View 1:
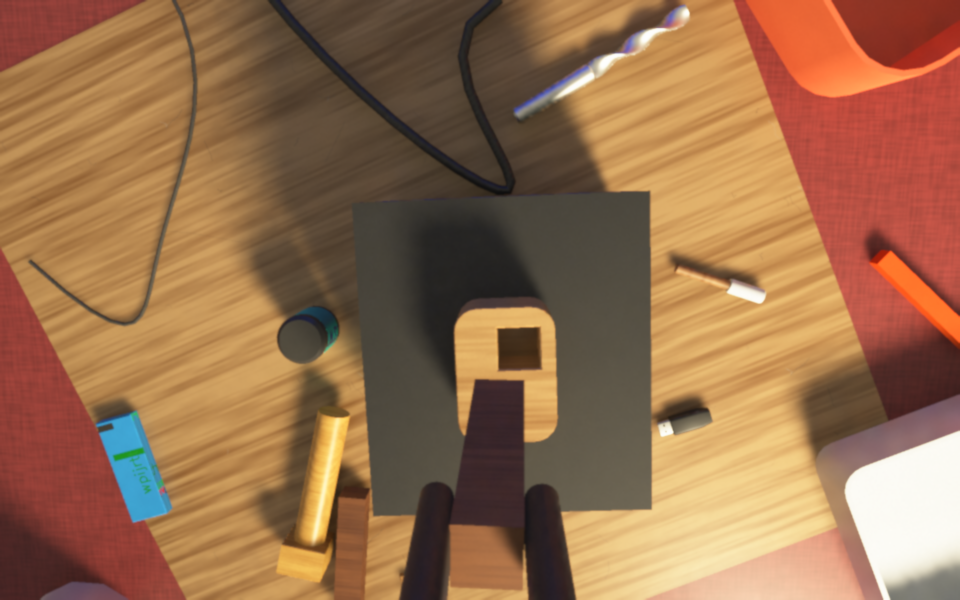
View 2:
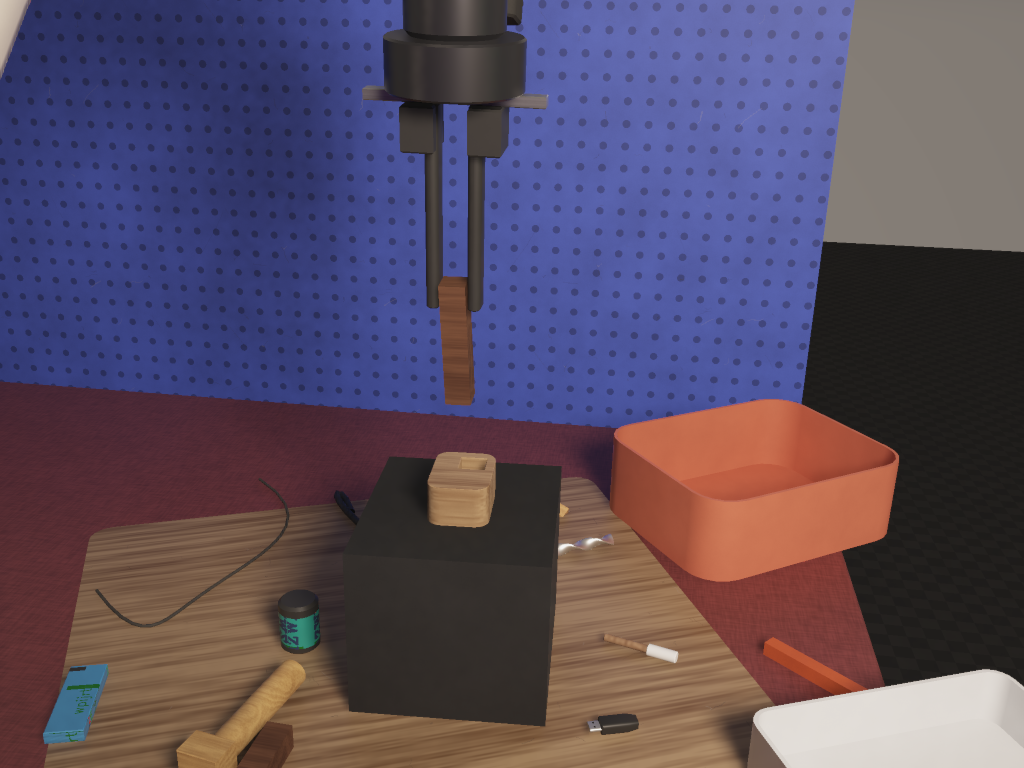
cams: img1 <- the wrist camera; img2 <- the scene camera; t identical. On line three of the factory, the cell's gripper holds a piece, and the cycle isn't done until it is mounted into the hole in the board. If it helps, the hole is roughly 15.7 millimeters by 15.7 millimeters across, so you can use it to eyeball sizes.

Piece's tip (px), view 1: (499, 402)
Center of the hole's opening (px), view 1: (518, 348)
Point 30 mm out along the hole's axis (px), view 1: (520, 368)
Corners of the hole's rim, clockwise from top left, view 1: (496, 328), (539, 326), (540, 368), (498, 369)
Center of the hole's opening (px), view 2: (472, 463)
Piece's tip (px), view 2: (460, 398)
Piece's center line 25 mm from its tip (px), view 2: (458, 361)
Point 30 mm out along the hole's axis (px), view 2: (473, 418)
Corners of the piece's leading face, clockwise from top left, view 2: (450, 392), (474, 393), (470, 405), (445, 404)
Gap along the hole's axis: 45 mm
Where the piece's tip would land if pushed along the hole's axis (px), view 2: (459, 467)
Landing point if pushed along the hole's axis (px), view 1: (500, 366)

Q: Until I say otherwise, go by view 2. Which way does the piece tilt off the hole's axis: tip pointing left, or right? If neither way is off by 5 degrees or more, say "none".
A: none

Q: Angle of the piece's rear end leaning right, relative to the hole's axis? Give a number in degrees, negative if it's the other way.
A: -3

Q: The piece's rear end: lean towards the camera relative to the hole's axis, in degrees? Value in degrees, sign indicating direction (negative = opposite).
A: 8

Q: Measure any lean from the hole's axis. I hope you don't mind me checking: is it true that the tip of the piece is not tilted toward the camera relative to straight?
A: Yes

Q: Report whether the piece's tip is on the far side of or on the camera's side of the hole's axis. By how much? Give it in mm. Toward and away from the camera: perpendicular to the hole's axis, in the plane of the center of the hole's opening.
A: 6 mm to the camera's side

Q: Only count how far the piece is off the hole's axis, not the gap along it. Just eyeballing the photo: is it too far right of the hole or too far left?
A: It's too far left.

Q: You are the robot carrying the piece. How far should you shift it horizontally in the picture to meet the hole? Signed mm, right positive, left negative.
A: +8 mm

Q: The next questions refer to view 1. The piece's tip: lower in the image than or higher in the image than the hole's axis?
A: Lower

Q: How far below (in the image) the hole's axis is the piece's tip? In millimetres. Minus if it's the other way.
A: 7
